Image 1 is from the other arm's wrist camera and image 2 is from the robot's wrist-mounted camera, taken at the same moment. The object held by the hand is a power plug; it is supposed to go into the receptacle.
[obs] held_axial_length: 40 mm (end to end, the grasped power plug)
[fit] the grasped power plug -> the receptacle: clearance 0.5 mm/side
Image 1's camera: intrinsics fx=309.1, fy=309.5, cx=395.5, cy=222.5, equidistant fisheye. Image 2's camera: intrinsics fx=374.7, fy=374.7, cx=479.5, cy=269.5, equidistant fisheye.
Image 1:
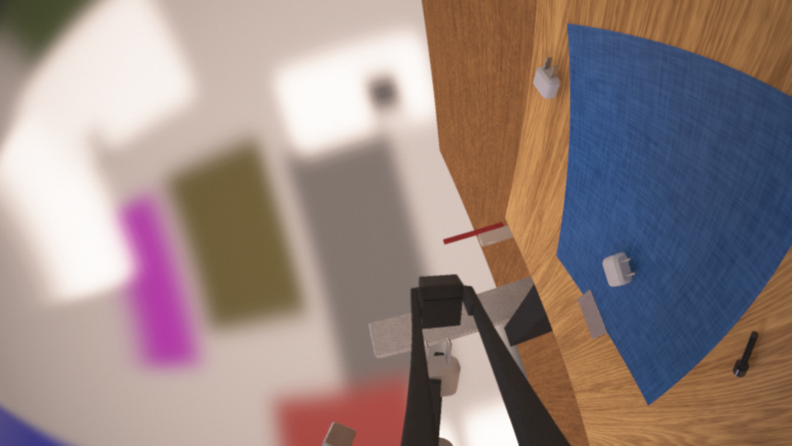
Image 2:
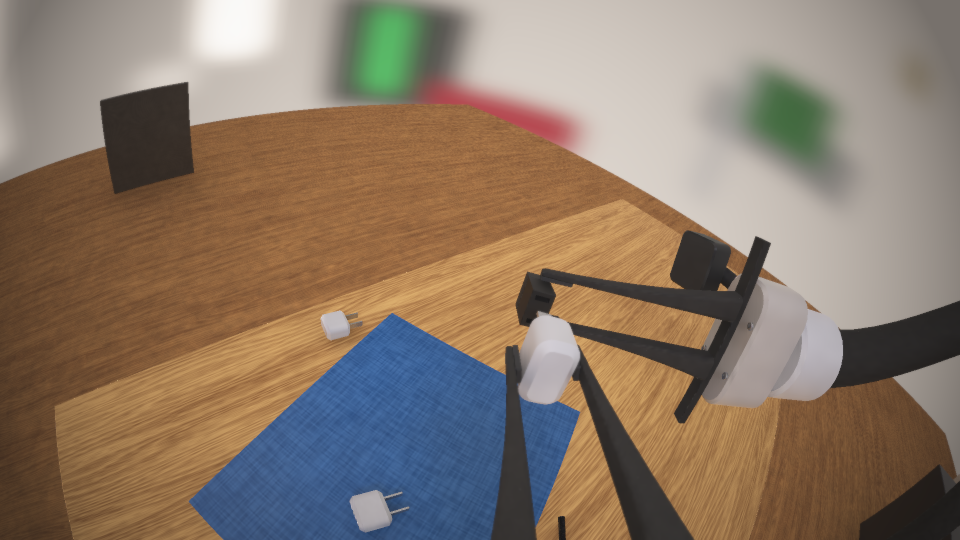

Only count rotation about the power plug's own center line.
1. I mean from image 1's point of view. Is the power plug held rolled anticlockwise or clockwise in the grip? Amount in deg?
17° anticlockwise

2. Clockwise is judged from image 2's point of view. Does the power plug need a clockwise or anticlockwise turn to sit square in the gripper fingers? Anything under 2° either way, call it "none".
anticlockwise

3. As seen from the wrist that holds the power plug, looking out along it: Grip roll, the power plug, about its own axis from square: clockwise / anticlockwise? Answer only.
clockwise
